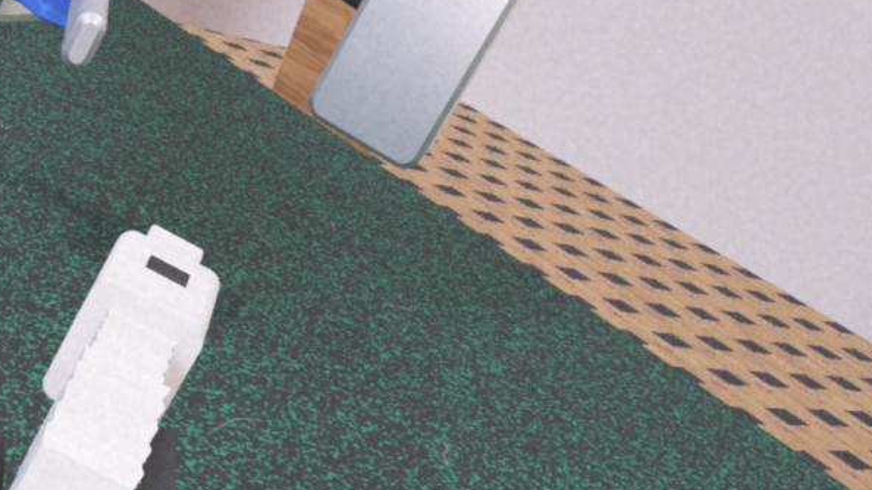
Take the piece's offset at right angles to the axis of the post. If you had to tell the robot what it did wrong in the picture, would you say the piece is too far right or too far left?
I'd say it's too far right.
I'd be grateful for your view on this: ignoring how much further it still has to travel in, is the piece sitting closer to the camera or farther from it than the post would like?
farther
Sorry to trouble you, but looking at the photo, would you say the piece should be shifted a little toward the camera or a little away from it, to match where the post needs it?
toward
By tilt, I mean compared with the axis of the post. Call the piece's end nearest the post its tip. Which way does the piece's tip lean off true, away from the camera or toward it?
Away
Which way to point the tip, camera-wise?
Toward the camera.
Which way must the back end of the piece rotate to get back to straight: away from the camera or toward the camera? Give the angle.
Away from the camera, 5°
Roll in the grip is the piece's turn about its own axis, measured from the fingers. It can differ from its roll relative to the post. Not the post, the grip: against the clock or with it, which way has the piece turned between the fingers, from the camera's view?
with
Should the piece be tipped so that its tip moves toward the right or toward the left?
Its tip should move toward the left.
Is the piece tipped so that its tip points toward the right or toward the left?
Its tip points toward the right.
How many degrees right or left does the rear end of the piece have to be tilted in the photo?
9° right.
